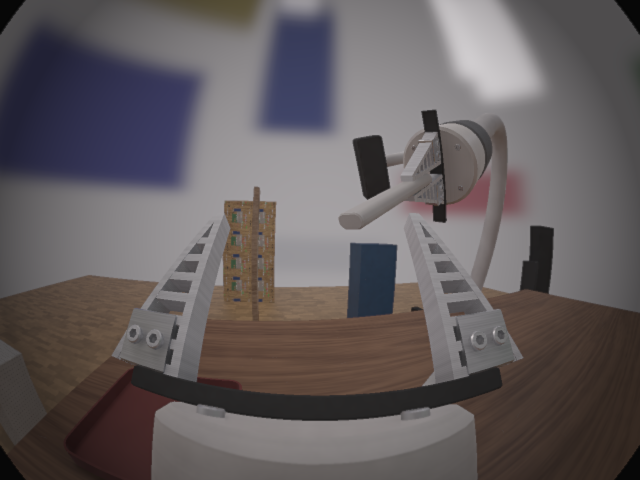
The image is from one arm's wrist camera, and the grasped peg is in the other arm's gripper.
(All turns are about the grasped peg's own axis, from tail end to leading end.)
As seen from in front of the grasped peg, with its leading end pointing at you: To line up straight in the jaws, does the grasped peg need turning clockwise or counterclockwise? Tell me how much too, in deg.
clockwise, 8°
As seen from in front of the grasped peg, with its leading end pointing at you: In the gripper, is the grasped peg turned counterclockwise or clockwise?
counterclockwise
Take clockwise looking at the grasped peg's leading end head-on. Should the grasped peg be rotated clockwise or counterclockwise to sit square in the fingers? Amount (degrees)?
clockwise, 8°
